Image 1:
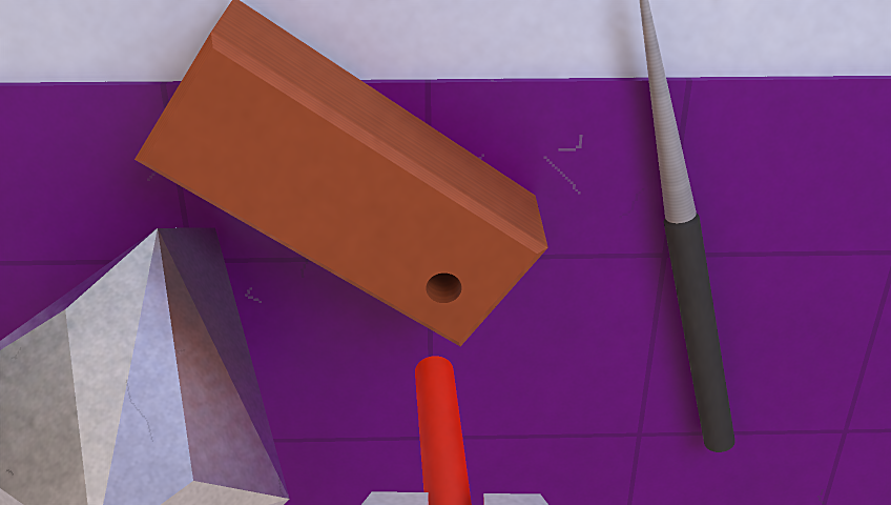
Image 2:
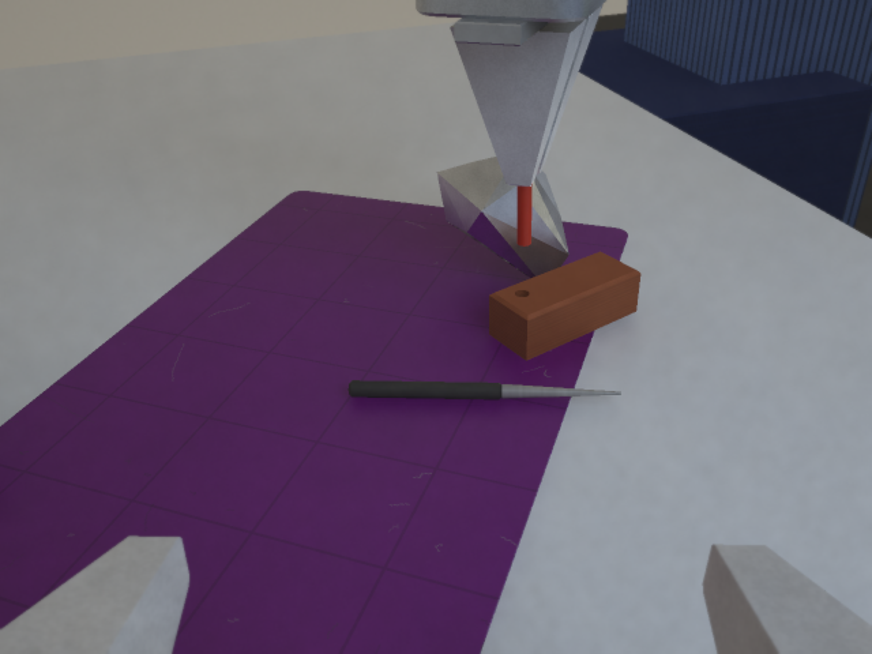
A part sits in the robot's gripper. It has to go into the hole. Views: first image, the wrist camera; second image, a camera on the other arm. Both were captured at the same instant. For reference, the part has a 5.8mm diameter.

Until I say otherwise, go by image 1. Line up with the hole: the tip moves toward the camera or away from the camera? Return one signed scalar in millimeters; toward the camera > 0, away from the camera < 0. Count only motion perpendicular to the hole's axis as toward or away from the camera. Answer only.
0.3

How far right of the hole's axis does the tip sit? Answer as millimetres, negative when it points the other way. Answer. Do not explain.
-2.0

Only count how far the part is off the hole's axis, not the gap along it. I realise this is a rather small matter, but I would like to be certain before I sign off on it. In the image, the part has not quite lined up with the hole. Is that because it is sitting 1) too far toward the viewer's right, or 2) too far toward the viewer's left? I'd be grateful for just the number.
2

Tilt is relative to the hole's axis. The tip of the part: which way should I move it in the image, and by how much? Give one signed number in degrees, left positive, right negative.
-2.9°

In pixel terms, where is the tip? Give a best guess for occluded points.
(434, 371)

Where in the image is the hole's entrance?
(443, 288)

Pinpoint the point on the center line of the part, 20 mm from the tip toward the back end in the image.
(444, 466)

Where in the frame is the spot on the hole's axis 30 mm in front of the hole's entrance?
(448, 402)

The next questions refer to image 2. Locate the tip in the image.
(524, 242)

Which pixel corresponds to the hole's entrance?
(522, 293)

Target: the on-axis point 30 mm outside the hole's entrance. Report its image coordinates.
(524, 228)

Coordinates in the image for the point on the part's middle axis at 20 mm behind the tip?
(524, 197)

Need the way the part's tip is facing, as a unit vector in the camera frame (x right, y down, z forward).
[0.05, 0.81, 0.58]

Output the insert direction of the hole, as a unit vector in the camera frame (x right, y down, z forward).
[0.03, 0.84, 0.54]

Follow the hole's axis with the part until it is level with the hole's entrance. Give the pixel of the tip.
(522, 291)

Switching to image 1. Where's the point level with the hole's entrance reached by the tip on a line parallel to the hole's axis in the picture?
(432, 289)

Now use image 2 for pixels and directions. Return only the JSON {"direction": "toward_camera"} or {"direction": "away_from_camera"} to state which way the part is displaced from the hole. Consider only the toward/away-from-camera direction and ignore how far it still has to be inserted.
{"direction": "away_from_camera"}

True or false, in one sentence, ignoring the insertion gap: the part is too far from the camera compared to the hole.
True, it is too far from the camera.
